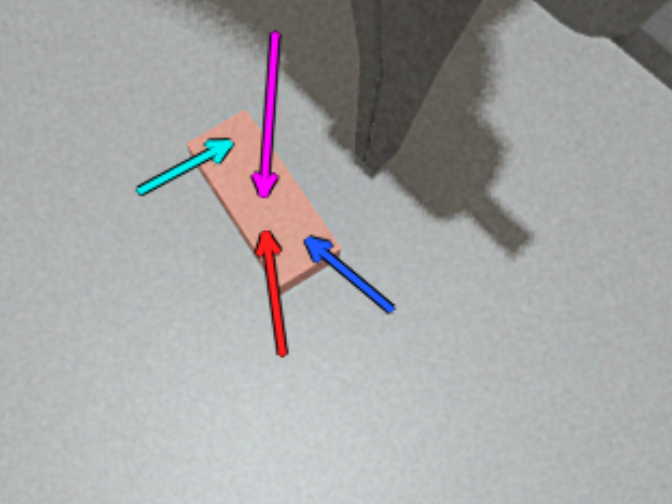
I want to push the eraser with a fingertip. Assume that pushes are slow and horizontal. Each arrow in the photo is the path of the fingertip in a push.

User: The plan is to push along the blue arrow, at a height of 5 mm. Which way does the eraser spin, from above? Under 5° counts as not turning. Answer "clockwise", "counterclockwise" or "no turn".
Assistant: no turn
